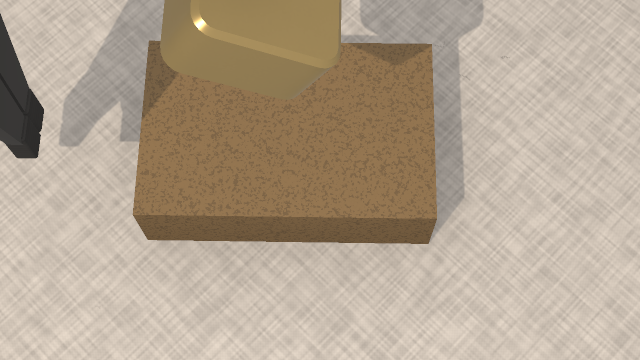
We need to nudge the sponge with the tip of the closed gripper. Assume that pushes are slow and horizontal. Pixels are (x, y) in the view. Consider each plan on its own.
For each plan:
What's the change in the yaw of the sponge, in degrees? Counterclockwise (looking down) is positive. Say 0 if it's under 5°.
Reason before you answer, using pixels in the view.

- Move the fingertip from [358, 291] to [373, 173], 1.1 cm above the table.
Center of mass: [289, 142]
Looking along the push, its line passes 3.1 cm right of the center of mass.
Pushing on the right turns it counterclockwise.
Answer: 25

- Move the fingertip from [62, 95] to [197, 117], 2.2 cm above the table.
Center of mass: [289, 142]
The line of the push goes through the center of mass.
That leaves almost no lever to turn it.
Answer: 0

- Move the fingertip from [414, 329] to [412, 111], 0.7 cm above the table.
Center of mass: [289, 142]
Looking along the push, its line passes 4.4 cm right of the center of mass.
Pushing on the right turns it counterclockwise.
Answer: 42

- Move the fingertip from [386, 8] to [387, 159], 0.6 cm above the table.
Center of mass: [289, 142]
Looking along the push, its line passes 3.5 cm left of the center of mass.
Pushing on the left turns it clockwise.
Answer: -34

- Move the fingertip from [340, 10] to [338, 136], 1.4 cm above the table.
Center of mass: [289, 142]
Looking along the push, its line passes 1.7 cm left of the center of mass.
Pushing on the left turns it clockwise.
Answer: -26

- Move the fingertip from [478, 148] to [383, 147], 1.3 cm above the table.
Center of mass: [289, 142]
Looking along the push, its line passes 0.1 cm left of the center of mass.
That leaves almost no lever to turn it.
Answer: 0

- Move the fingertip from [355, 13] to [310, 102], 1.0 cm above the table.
Center of mass: [289, 142]
The line of the push goes through the center of mass.
That leaves almost no lever to turn it.
Answer: 0

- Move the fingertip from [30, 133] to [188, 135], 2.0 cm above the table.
Center of mass: [289, 142]
The line of the push goes through the center of mass.
That leaves almost no lever to turn it.
Answer: 0
